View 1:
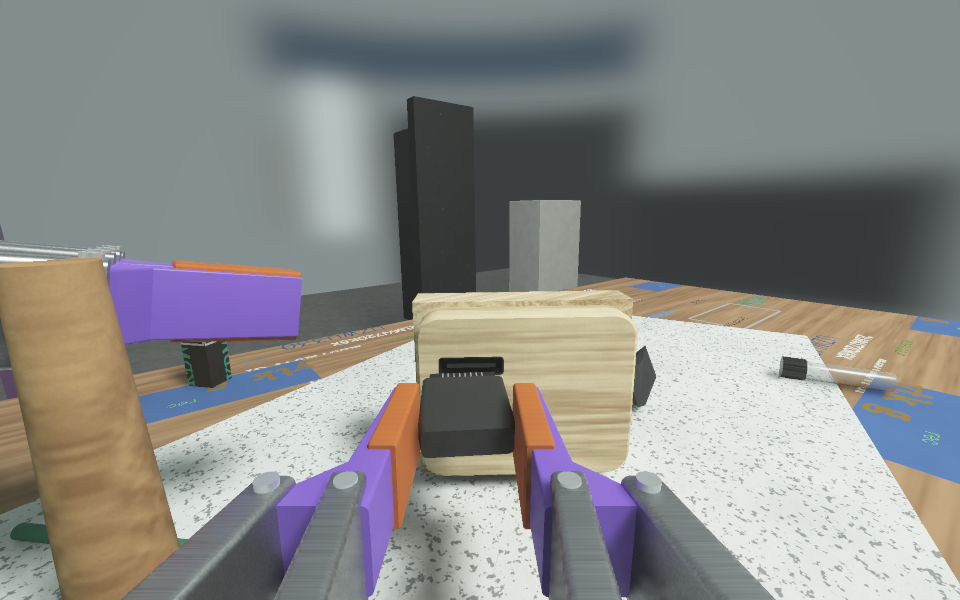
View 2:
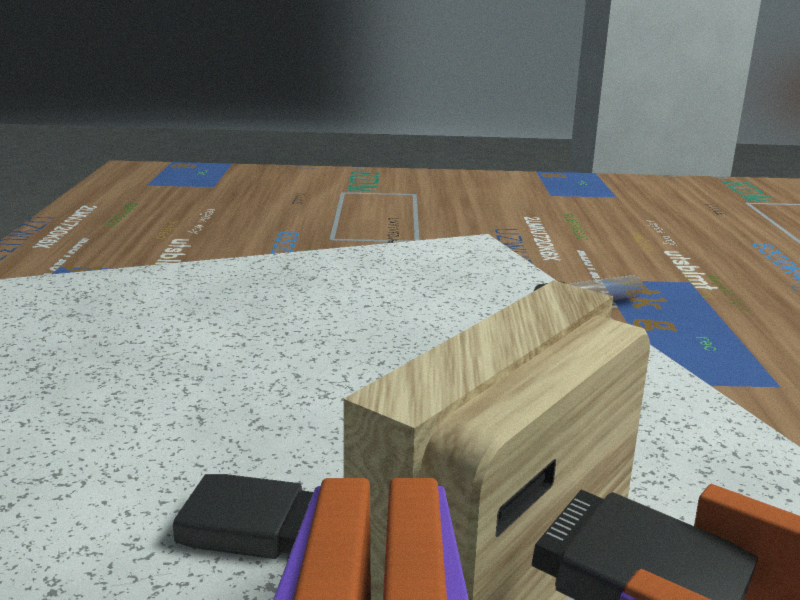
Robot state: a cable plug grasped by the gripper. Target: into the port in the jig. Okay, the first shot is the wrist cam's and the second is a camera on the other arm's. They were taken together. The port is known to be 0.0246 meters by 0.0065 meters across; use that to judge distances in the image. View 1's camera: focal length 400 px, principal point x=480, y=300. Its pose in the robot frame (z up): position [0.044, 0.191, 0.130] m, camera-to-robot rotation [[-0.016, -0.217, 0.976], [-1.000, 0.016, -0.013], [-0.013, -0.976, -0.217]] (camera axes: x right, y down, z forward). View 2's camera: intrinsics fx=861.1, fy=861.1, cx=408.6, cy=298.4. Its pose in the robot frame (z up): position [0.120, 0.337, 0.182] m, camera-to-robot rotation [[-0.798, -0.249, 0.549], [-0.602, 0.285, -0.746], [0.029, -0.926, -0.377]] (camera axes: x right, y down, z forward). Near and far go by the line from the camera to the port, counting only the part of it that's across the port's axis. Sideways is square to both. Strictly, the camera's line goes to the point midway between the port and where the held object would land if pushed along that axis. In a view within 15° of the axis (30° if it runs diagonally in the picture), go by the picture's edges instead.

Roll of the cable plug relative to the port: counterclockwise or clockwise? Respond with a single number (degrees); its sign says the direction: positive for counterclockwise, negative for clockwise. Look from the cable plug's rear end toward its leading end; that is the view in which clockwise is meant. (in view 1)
-1

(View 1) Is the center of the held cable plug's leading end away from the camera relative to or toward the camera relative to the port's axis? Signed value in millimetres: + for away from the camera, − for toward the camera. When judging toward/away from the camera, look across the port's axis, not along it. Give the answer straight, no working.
1.7

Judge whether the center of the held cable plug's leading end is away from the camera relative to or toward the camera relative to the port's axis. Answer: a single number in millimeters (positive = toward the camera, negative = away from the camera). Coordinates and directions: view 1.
-1.7

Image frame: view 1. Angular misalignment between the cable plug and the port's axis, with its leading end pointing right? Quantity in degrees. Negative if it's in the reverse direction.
-4

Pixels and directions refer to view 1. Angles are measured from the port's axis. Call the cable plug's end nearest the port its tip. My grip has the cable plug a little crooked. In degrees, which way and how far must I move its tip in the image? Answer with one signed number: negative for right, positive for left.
-4°

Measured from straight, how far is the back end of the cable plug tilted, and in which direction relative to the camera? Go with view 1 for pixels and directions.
4°, away from the camera

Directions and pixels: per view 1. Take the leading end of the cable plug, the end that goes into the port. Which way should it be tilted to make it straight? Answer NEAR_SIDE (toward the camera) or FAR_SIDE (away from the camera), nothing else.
FAR_SIDE

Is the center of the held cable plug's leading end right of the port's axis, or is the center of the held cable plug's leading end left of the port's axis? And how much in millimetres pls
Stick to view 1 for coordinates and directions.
3.2 mm left

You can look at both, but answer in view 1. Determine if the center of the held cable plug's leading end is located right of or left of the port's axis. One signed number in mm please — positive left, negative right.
3.2
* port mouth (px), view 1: x=471, y=366
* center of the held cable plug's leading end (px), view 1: x=462, y=379
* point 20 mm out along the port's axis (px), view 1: x=470, y=388
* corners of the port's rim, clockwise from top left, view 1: x=439, y=359, x=502, y=357, x=502, y=373, x=440, y=374
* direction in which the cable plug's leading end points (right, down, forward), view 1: [-0.09, -0.28, 0.96]
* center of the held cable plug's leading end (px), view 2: x=556, y=525
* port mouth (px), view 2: x=527, y=496
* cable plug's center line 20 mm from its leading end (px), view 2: x=647, y=567
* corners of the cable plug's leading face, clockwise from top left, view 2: x=581, y=488, x=576, y=509, x=530, y=566, x=534, y=543
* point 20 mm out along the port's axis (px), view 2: x=611, y=532
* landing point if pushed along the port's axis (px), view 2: x=519, y=508
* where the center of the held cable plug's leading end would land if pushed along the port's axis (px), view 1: x=462, y=369
